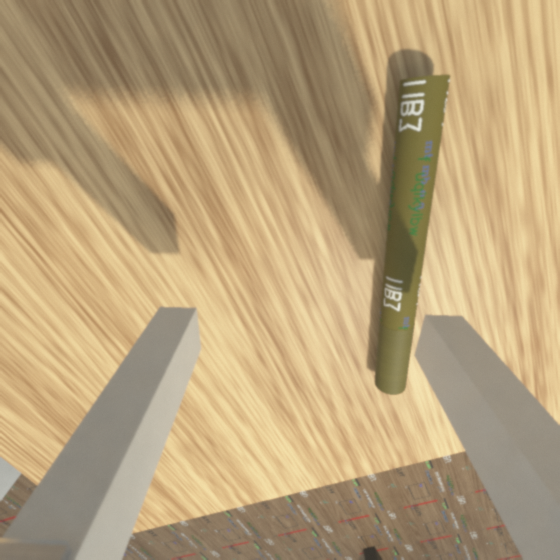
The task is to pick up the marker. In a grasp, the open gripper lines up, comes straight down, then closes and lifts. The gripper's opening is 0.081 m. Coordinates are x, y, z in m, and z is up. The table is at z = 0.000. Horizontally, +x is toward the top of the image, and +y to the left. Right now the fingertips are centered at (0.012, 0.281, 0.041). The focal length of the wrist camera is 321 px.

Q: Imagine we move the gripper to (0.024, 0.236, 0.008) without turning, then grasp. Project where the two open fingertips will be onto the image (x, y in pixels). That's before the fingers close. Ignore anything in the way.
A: (315, 264) and (498, 269)

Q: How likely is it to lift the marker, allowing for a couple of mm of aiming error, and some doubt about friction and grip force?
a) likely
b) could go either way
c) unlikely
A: a

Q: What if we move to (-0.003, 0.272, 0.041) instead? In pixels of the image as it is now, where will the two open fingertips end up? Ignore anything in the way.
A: (224, 358) and (432, 365)

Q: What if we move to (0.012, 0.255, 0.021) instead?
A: (271, 300) and (462, 306)

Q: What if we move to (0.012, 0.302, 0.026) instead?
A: (156, 305) and (352, 311)

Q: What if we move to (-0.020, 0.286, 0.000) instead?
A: (215, 332) and (368, 337)
